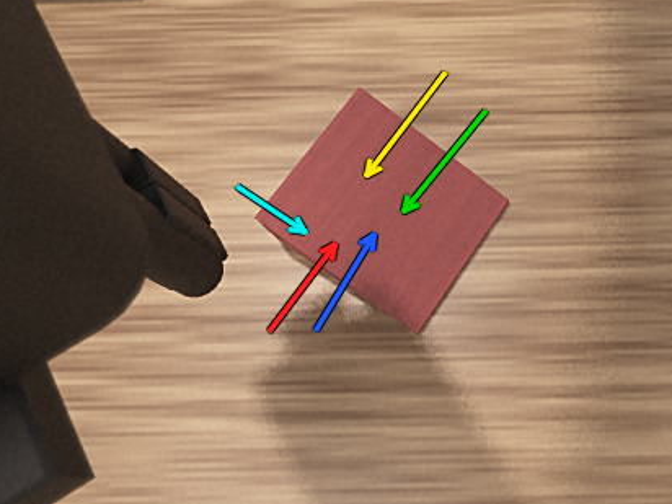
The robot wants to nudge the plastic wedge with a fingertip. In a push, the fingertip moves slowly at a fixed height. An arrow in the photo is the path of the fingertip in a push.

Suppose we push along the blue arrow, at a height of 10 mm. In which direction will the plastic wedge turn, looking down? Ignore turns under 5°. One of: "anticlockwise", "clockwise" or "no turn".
anticlockwise
